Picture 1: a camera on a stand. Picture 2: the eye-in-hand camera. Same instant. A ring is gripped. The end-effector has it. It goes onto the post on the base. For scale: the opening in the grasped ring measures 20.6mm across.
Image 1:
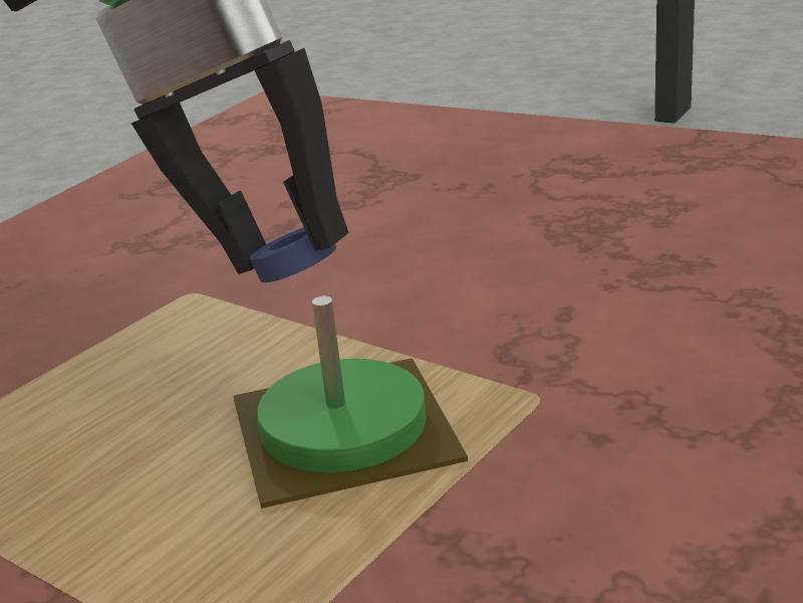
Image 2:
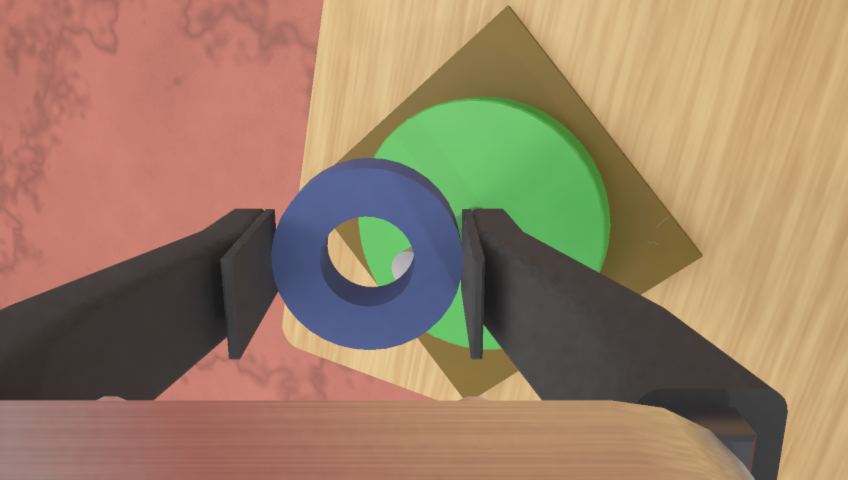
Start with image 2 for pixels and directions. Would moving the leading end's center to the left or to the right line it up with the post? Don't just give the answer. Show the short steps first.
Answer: Leading end at (371, 245), post at (408, 269)
Gap along the axis ≈ 27.6 mm
Pushed straight on, it lands at (415, 220)
Its miss has a component of 6.4 px to the right
Scale that way ≈ 3.41 px/mm
Offset = 6.4 / 3.41 = 1.9 mm
Answer: left

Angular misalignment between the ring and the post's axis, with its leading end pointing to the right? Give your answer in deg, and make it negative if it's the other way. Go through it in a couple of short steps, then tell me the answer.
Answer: Leading end at (371, 245)
10 mm back along its center line: (368, 258)
If it were straight, that would be at (352, 256)
The difference has a component of 14.7 px to the right
At about 4.09 px/mm, that's 14.7 / 4.09 = 3.6 mm
Its rear end leans asin(3.6 / 10) = 21° that way, so its leading end points to the left
Answer: -21

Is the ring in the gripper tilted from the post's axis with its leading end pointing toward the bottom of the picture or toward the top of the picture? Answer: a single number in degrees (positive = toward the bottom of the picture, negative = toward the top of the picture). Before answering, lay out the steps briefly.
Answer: Leading end at (371, 245)
10 mm back along its center line: (368, 258)
If it were straight, that would be at (352, 256)
The difference has a component of 1.1 px toward the bottom of the picture
At about 4.33 px/mm, that's 1.1 / 4.33 = 0.3 mm
Its rear end leans asin(0.3 / 10) = 2° that way, so its leading end points toward the top of the picture
Answer: -2

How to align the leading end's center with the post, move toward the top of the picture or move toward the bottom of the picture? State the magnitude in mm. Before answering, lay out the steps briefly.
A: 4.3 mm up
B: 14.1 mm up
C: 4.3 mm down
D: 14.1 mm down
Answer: Leading end at (371, 245), post at (408, 269)
Gap along the axis ≈ 27.6 mm
Pushed straight on, it lands at (415, 220)
Its miss has a component of 49.9 px toward the top of the picture
Scale that way ≈ 3.53 px/mm
Offset = 49.9 / 3.53 = 14.1 mm
Answer: D
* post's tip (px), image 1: (322, 300)
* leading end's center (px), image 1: (298, 263)
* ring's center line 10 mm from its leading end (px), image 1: (290, 245)
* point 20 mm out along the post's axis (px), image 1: (317, 266)
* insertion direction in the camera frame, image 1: [0.09, 0.89, 0.46]
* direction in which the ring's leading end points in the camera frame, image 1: [0.39, 0.88, 0.25]
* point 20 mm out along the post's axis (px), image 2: (378, 291)
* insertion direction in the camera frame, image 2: [0.36, -0.24, 0.90]
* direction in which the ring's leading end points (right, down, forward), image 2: [0.00, -0.28, 0.96]
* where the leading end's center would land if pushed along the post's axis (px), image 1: (305, 312)

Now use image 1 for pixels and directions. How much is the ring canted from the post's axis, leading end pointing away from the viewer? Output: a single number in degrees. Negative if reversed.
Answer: -13

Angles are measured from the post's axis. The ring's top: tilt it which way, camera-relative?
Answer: Toward the camera.
